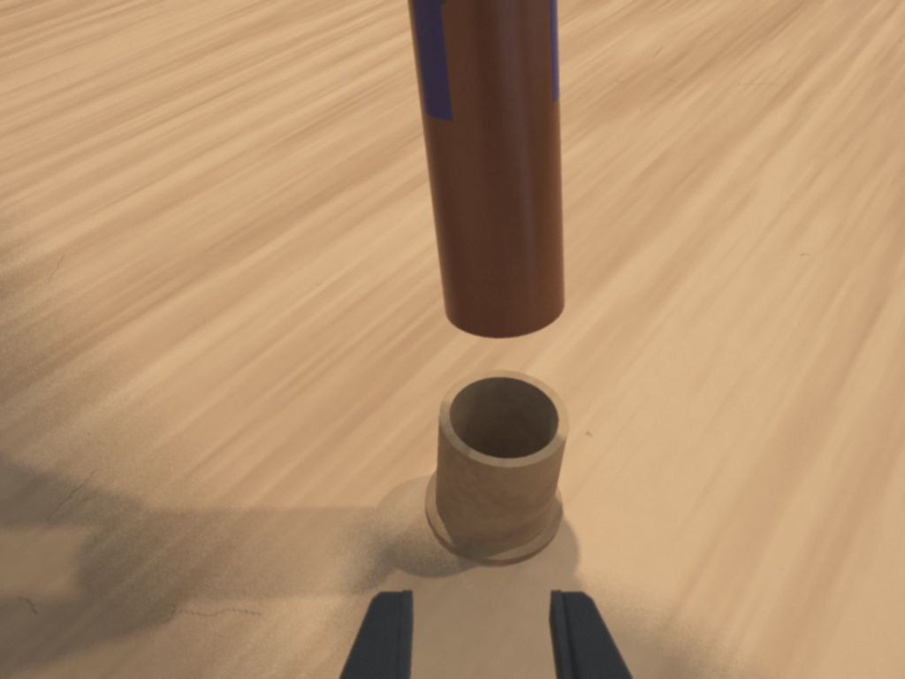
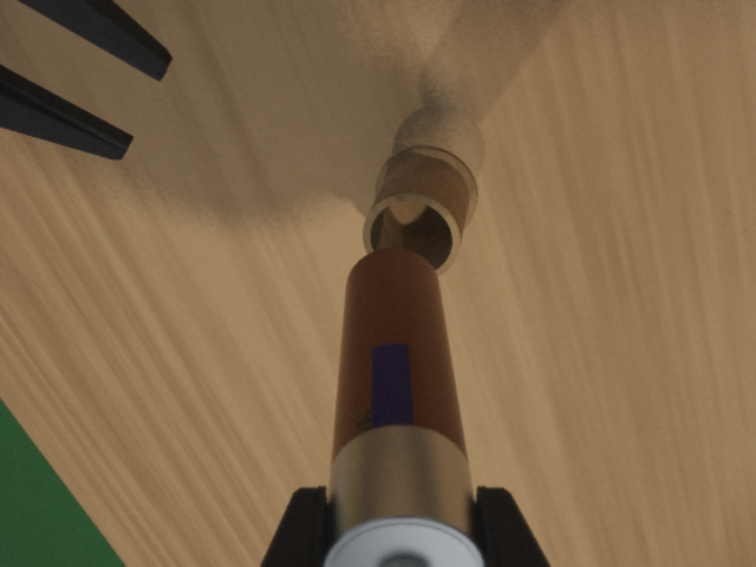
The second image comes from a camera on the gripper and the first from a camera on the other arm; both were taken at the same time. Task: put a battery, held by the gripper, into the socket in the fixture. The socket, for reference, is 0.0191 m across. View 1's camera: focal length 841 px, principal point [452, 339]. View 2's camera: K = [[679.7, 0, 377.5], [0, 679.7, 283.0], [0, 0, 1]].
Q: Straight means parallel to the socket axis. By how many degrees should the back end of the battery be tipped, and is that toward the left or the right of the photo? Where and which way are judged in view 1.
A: 9°, toward the right.
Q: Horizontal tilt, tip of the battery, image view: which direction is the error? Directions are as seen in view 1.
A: Right
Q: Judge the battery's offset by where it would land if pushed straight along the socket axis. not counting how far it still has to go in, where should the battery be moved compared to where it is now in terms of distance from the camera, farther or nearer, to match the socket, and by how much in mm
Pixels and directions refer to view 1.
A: farther, 1.2 mm
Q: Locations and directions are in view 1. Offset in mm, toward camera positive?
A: 1.2 mm
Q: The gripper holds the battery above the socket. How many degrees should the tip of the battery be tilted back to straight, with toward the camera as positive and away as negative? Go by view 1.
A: -7°
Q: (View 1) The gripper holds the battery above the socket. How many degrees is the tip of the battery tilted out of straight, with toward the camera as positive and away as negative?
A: +7°
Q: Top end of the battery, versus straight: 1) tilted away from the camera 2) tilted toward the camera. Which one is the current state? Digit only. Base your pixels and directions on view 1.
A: 1
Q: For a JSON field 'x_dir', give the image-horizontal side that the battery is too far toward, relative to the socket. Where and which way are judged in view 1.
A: left
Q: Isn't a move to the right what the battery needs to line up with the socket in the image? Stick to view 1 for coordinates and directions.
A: Yes
